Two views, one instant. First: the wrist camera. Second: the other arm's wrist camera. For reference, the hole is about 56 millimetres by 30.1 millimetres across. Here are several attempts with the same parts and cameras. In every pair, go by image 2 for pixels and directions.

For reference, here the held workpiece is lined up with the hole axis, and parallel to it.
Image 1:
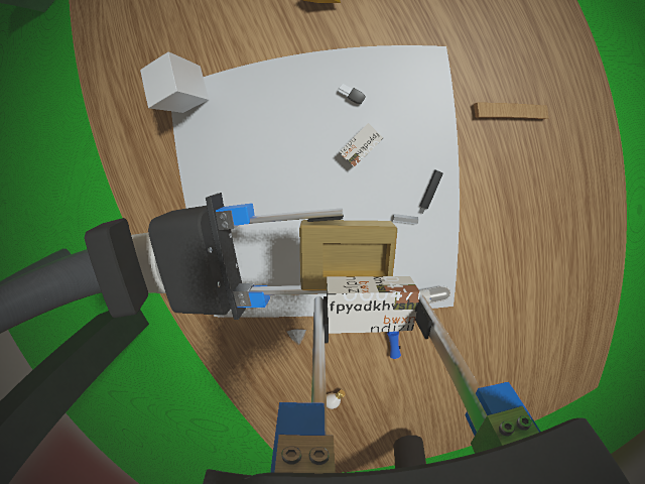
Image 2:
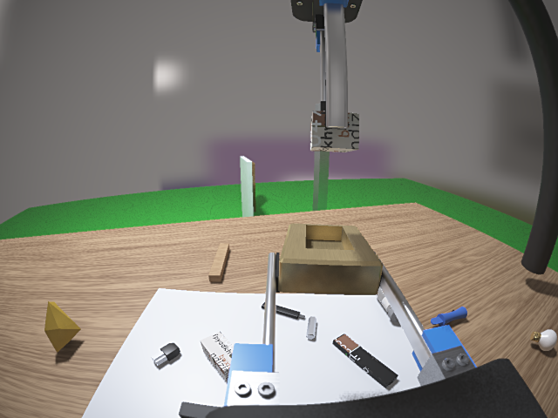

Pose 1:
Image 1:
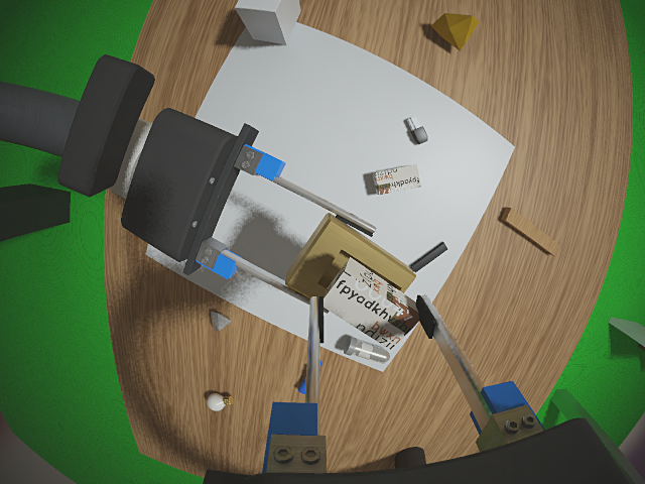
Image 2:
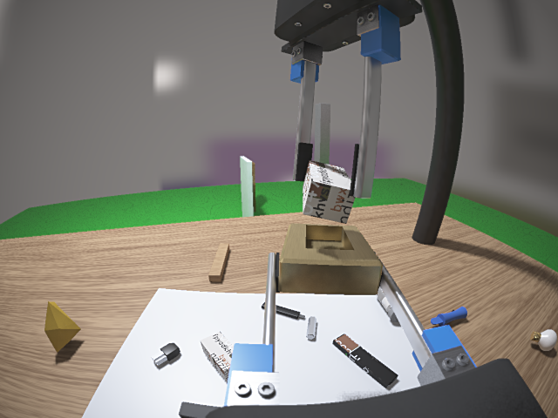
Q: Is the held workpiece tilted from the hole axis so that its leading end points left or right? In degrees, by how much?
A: 12 degrees left
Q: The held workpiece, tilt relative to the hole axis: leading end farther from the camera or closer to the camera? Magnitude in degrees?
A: 12 degrees farther
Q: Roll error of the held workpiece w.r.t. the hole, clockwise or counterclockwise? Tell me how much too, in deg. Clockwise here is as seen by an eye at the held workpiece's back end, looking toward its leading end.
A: 2 degrees counterclockwise
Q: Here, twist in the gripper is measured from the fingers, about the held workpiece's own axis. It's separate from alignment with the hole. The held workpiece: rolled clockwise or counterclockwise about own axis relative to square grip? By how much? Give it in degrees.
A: 31 degrees clockwise
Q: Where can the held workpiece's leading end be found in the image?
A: (322, 202)

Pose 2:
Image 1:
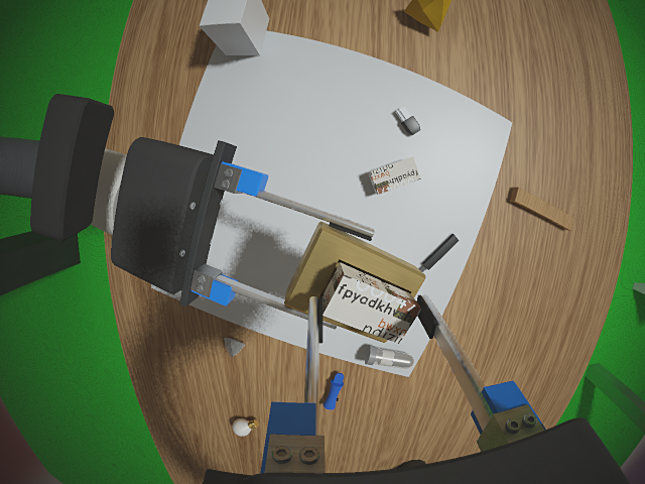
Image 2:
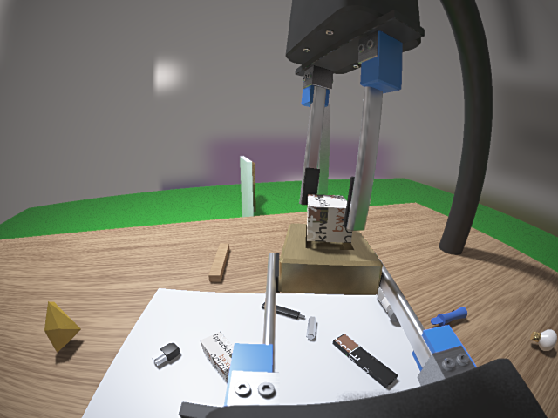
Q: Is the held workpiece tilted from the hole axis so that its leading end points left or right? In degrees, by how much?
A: 0 degrees
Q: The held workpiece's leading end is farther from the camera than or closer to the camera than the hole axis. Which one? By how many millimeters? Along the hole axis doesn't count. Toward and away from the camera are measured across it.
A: 1 mm closer
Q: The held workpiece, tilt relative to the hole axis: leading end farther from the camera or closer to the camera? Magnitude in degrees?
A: 0 degrees
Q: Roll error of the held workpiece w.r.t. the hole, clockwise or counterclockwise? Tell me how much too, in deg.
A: 0 degrees
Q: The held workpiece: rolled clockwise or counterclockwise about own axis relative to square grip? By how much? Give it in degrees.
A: 25 degrees clockwise
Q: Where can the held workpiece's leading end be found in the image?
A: (326, 229)

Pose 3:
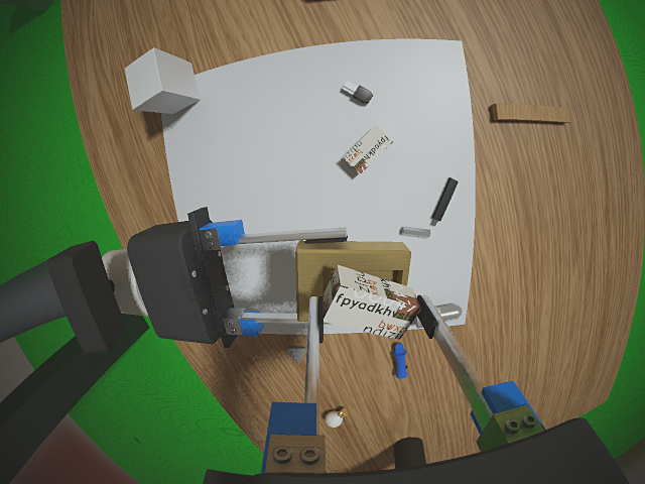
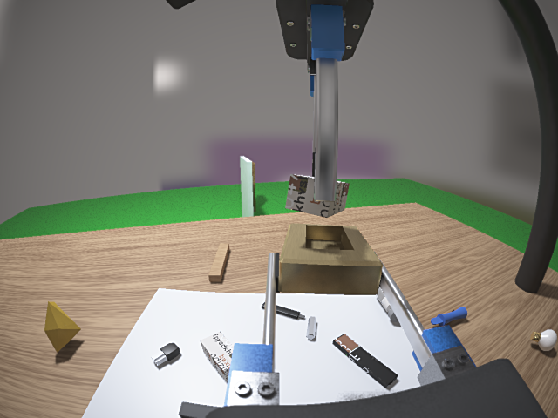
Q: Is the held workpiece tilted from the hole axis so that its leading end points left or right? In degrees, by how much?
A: 7 degrees left
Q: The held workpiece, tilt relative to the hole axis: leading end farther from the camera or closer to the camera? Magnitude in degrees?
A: 3 degrees closer
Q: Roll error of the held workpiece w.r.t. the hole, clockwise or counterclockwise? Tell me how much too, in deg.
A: 20 degrees clockwise
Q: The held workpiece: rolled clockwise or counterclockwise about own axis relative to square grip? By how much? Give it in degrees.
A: 20 degrees clockwise
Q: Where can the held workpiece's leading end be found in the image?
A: (318, 209)

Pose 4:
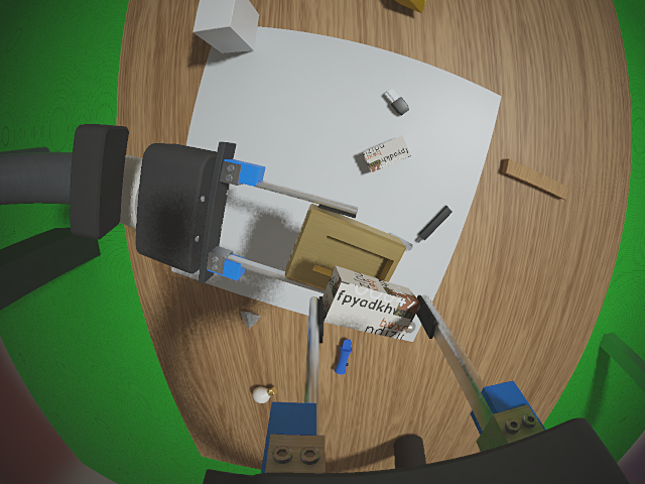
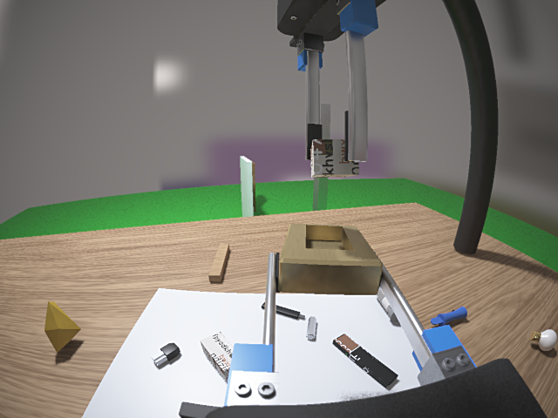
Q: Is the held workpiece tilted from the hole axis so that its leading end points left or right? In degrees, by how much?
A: 4 degrees right
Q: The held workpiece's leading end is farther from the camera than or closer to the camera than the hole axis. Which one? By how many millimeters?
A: 4 mm farther
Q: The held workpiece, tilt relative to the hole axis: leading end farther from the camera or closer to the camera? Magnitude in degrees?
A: 5 degrees closer
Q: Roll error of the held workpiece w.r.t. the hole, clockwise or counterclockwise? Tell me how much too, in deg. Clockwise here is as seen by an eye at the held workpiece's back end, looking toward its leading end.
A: 1 degree counterclockwise
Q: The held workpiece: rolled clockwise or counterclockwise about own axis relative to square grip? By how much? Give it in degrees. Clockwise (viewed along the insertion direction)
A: 20 degrees clockwise
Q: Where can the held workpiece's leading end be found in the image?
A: (331, 176)
